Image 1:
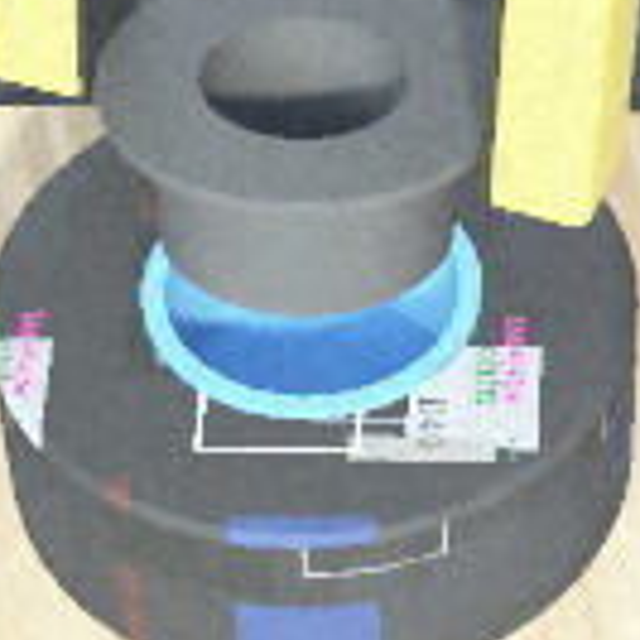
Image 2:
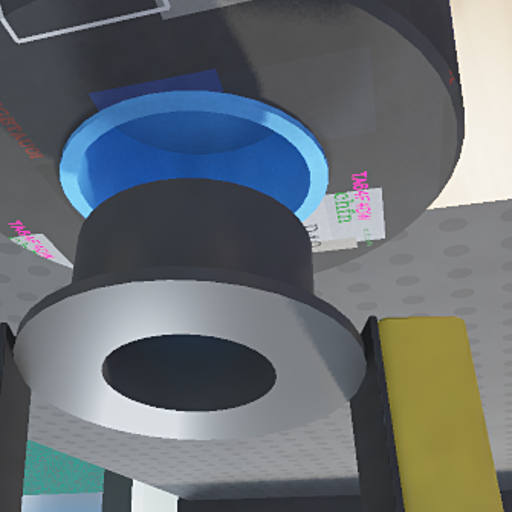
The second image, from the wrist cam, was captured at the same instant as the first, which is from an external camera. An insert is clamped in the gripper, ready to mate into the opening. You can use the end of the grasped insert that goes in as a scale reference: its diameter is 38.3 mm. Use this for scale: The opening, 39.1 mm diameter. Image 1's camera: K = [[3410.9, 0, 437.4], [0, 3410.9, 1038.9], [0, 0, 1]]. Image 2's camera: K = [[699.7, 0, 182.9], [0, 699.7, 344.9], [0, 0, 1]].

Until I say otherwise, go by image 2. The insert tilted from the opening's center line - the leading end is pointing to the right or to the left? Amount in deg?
1 degree right
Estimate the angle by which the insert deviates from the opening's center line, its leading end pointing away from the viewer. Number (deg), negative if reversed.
8
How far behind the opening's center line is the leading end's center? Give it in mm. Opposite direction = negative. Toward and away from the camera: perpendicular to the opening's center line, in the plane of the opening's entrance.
1.4
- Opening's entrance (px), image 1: (311, 286)
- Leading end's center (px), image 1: (306, 224)
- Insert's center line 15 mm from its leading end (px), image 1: (304, 124)
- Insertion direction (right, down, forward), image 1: [0.02, 0.54, 0.84]
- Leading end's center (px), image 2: (194, 258)
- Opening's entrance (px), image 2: (193, 188)
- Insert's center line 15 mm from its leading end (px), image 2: (190, 337)
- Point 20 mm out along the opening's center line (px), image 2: (190, 295)
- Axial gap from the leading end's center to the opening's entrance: 12.5 mm
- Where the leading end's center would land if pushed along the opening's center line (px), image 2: (196, 192)
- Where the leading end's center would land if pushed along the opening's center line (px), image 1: (311, 294)
